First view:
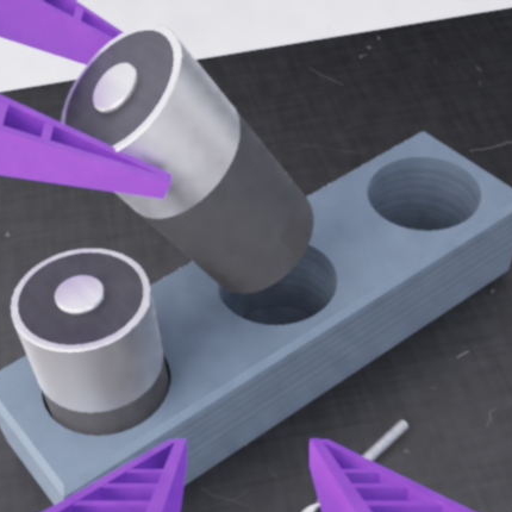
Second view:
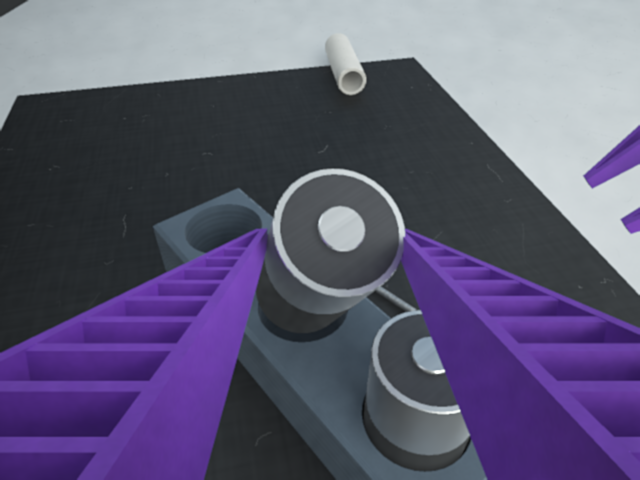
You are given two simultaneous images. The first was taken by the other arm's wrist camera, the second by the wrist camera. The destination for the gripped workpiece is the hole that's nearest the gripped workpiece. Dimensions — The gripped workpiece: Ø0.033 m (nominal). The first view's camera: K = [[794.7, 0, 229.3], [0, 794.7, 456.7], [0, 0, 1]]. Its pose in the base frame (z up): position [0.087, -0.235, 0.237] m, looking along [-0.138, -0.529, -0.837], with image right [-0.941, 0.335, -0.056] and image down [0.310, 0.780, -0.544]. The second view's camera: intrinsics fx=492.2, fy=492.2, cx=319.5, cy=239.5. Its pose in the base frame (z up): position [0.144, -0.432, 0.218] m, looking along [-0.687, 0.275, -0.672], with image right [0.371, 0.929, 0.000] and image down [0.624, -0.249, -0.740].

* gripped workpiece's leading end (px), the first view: (260, 239)
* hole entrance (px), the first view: (276, 280)
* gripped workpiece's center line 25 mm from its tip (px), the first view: (209, 187)
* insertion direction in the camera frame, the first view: [0.06, 0.54, 0.84]
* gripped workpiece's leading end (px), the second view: (301, 286)
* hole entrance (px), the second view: (303, 305)
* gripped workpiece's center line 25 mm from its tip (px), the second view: (314, 268)
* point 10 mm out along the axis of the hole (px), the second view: (302, 287)
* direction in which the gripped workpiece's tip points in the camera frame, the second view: [-0.19, 0.32, 0.93]
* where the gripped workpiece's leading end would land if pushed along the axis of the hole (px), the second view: (302, 314)
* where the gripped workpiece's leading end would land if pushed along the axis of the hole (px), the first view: (261, 280)

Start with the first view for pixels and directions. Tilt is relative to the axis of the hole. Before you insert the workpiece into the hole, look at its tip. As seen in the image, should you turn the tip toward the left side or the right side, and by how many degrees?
The left side, 29 degrees

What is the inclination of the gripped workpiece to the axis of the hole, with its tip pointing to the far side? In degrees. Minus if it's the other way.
12

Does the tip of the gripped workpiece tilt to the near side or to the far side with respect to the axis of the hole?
far side

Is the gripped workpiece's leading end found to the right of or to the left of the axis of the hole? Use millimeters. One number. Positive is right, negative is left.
-4

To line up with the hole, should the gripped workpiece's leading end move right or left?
right
